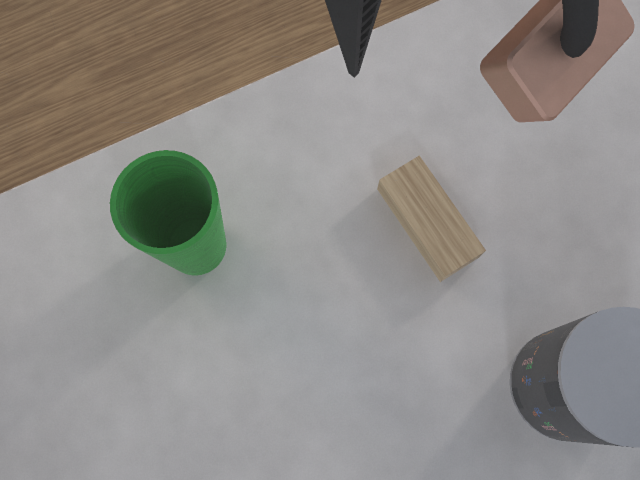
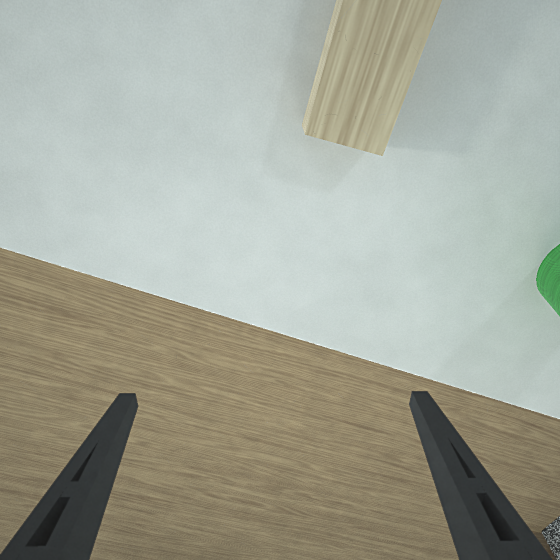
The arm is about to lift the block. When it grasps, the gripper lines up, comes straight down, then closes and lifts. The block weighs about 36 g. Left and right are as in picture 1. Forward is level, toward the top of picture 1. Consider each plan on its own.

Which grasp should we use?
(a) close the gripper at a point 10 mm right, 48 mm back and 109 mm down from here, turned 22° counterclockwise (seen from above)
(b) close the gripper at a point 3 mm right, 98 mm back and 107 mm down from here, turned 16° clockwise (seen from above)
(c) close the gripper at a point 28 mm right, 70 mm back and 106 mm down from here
(c)
